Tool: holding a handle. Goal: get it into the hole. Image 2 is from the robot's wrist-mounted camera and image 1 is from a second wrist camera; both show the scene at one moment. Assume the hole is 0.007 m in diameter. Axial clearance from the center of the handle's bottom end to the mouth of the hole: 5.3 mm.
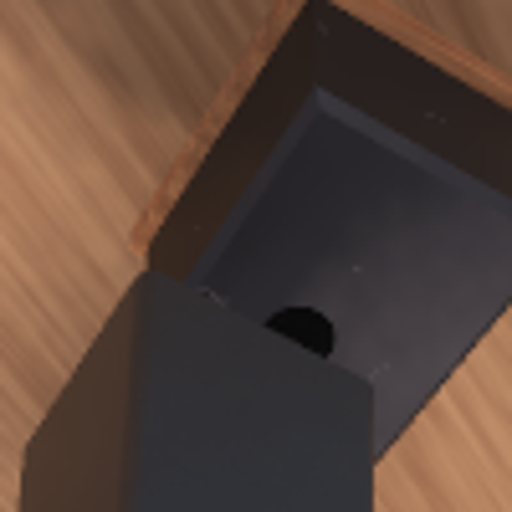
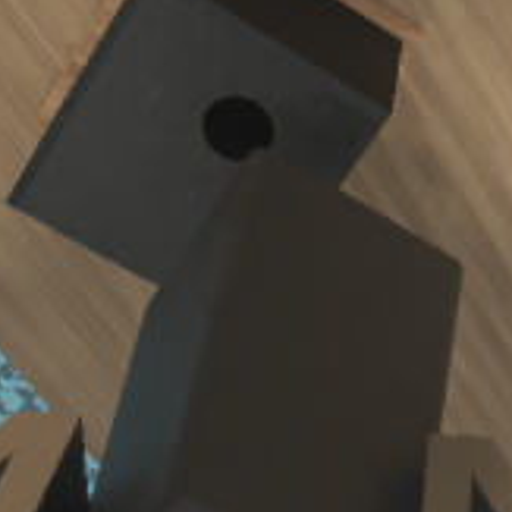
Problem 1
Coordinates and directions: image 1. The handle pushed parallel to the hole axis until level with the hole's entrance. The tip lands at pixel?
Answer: (203, 283)
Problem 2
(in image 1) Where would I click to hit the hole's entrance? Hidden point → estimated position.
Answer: (297, 338)
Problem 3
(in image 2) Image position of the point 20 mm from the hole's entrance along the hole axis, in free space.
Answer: (206, 224)
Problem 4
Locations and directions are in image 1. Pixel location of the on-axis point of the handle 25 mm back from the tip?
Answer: (191, 494)
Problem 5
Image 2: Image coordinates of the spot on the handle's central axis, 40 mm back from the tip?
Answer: (269, 448)
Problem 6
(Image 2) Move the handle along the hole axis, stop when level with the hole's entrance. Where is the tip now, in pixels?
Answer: (326, 187)
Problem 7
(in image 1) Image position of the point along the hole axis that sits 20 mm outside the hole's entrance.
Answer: (299, 472)
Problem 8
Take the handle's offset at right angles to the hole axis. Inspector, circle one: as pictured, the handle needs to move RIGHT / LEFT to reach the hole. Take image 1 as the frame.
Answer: Right
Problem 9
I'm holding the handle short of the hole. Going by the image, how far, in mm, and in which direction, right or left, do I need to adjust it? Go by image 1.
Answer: 8.7 mm, right
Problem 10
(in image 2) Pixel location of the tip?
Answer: (321, 211)
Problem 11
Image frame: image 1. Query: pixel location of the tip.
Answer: (201, 316)
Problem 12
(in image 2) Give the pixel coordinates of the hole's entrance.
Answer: (238, 129)
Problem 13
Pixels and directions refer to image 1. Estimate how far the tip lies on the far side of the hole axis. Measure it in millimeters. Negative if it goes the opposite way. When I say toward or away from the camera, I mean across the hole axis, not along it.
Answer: -5.8
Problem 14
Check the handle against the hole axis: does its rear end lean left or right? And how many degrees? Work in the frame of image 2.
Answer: 0 degrees
